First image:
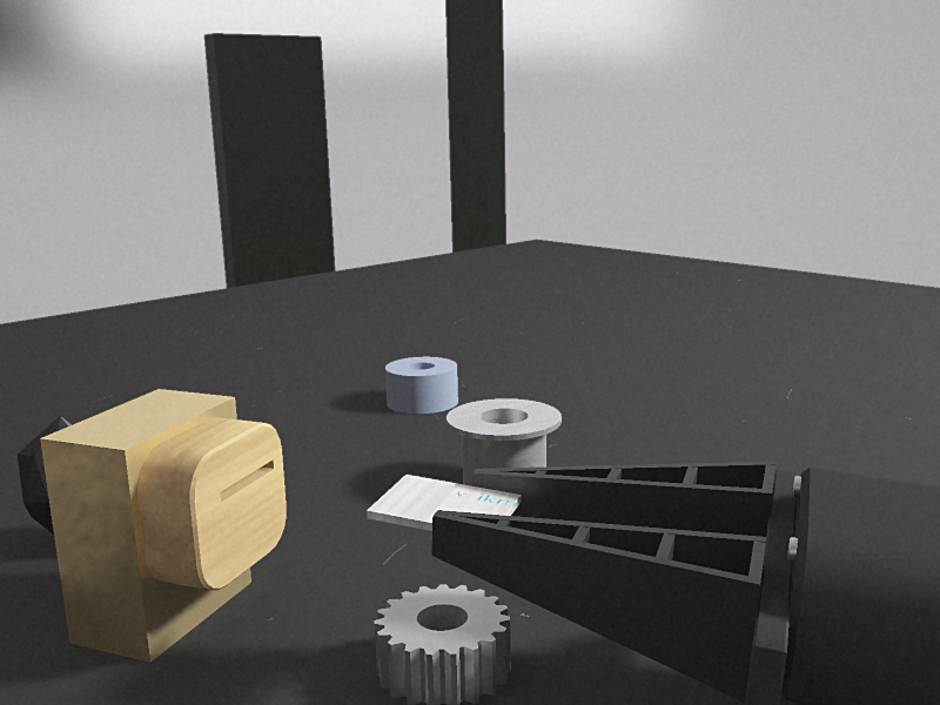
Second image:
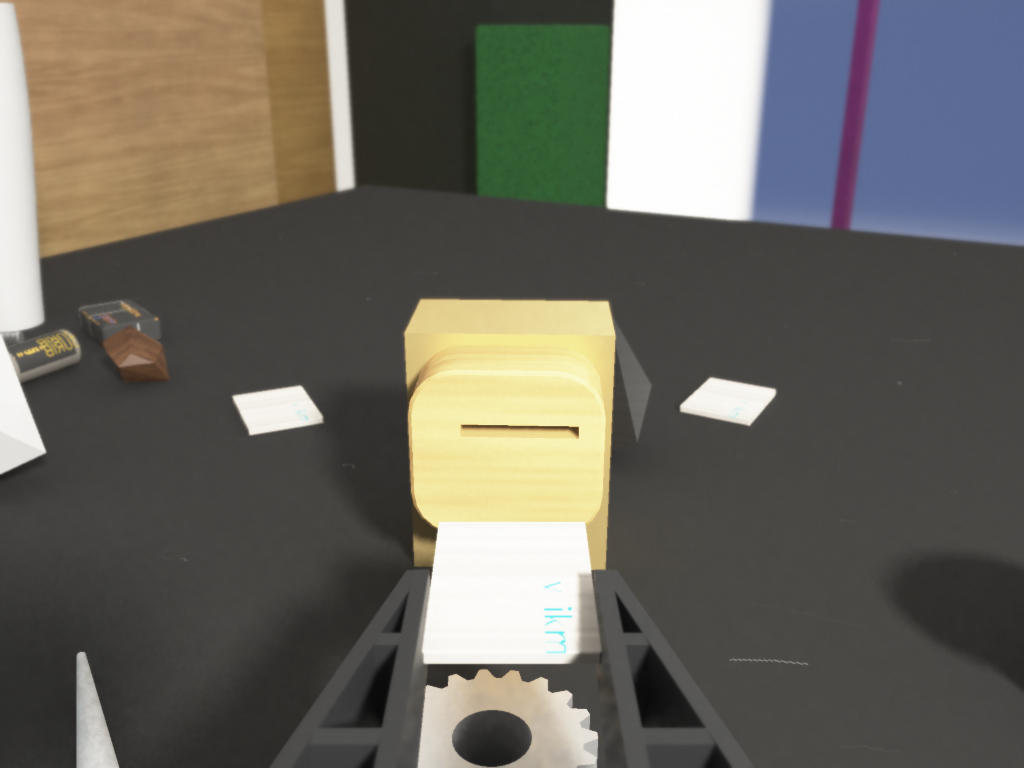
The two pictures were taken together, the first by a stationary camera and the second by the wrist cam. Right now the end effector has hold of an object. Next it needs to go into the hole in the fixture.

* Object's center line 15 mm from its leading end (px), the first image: [441, 505]
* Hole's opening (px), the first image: [248, 480]
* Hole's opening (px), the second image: [519, 431]
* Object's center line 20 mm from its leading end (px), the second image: [511, 602]

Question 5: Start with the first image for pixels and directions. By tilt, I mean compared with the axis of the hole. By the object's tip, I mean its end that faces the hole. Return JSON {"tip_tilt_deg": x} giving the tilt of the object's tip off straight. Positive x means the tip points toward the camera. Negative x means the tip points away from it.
{"tip_tilt_deg": 4}

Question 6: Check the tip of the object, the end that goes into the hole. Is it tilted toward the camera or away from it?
Toward the camera
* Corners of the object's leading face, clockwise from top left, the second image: [439, 521], [584, 521], [584, 531], [439, 531]
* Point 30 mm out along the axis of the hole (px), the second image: [514, 499]

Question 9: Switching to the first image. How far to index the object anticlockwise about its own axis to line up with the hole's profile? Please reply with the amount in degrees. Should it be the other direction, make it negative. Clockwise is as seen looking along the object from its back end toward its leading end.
0
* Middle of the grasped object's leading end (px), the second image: [511, 526]
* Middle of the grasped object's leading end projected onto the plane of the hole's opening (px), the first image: [247, 475]
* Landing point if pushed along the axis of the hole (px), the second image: [519, 426]
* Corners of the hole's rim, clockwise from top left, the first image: [220, 492], [273, 459], [273, 468], [221, 502]
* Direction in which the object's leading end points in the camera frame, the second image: [0.00, -0.41, 0.91]
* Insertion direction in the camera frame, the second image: [0.04, -0.36, 0.93]
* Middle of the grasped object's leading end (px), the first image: [386, 495]
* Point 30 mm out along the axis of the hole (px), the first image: [346, 494]

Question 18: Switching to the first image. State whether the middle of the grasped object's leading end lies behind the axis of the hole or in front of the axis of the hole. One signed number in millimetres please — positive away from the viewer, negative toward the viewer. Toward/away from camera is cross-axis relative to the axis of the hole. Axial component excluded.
-0.5
